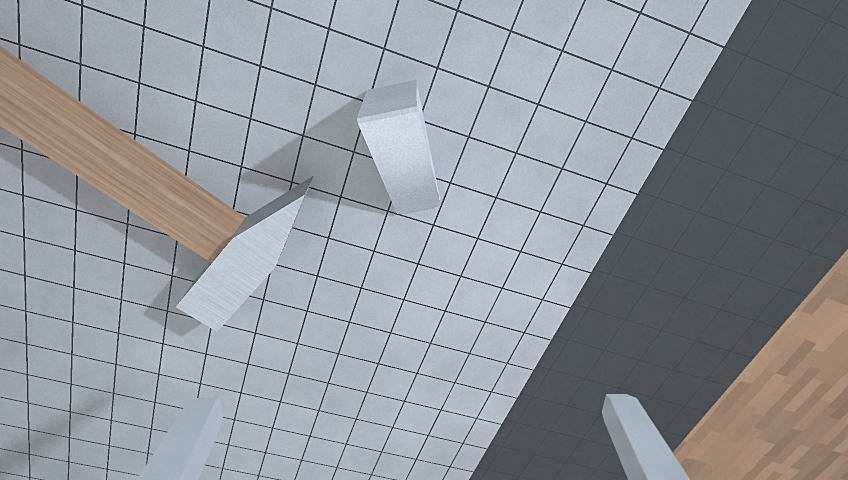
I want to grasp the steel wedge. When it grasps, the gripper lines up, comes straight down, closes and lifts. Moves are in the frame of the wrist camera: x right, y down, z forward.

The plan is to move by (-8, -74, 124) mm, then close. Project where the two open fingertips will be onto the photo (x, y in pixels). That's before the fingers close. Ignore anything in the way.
(315, 147) and (488, 147)

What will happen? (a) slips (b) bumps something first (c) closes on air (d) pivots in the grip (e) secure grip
e

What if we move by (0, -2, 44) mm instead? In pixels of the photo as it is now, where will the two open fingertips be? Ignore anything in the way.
(282, 347) and (550, 346)

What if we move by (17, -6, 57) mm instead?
(347, 327) and (592, 325)
